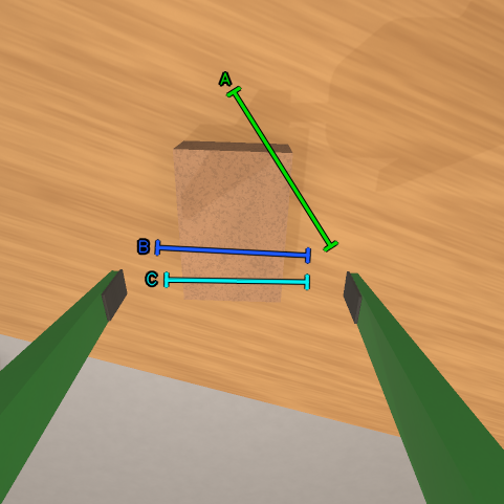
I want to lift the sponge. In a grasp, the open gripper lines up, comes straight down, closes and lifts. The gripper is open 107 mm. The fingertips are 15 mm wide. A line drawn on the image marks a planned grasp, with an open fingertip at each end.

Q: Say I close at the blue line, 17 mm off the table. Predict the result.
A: It's held firmly, and lifts cleanly.
